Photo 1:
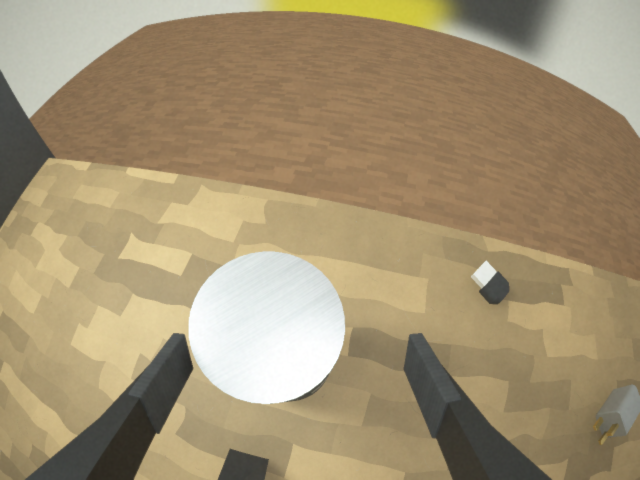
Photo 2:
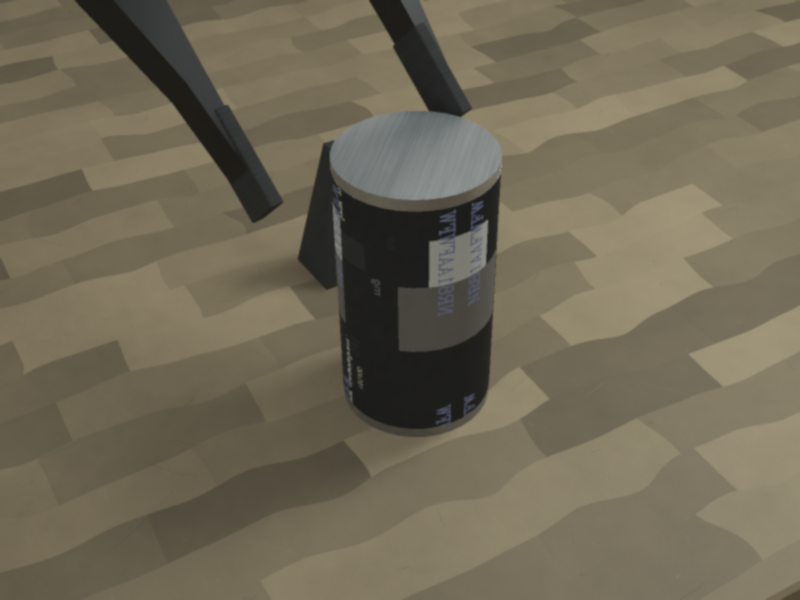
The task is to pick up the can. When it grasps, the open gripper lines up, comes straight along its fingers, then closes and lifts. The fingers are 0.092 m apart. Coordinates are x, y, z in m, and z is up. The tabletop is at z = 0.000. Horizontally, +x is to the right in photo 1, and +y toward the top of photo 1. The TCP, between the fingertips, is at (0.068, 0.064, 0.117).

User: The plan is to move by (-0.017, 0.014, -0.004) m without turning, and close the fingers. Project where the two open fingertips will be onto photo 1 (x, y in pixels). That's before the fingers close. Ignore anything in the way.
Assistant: (165, 320) and (363, 324)

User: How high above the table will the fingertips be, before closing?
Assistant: 0.113 m

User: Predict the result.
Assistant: It's held firmly, and lifts cleanly.

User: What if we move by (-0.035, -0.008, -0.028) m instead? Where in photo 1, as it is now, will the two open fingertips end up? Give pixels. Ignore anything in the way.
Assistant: (152, 367) and (321, 378)

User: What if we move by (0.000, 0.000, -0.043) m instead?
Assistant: (219, 364) and (383, 364)

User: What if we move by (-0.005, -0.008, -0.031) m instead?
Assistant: (202, 374) and (380, 377)

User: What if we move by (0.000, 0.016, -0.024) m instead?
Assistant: (211, 331) and (389, 330)
